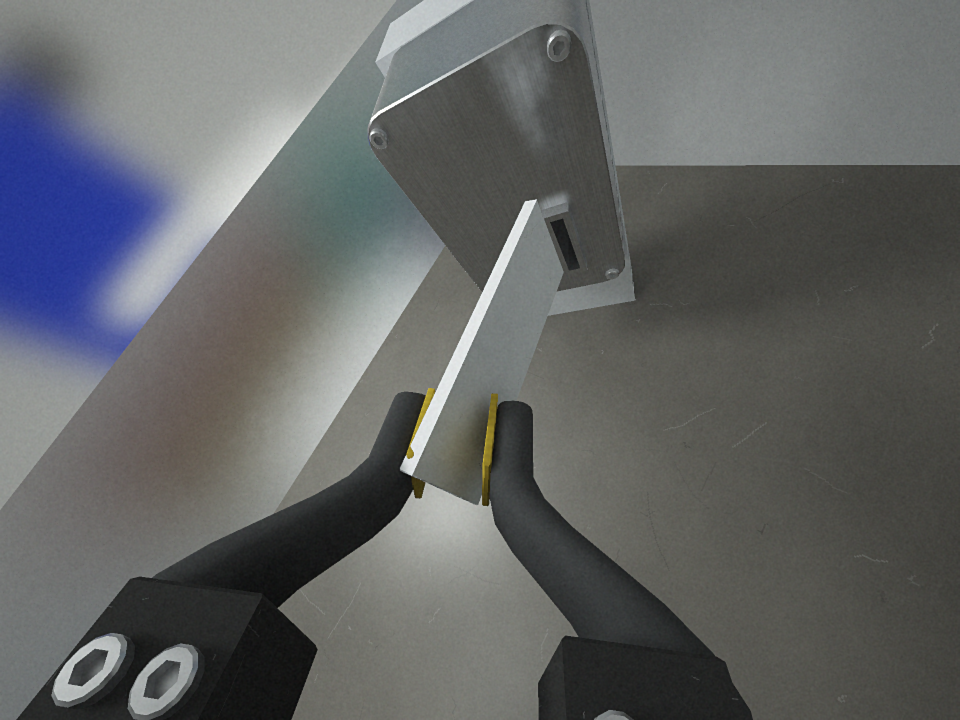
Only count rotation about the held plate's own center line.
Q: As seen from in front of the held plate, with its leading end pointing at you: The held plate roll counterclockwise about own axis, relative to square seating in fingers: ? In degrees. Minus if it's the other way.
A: -25
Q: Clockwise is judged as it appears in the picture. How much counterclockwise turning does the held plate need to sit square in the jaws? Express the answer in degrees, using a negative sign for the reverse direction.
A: -25
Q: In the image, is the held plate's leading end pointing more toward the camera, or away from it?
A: away
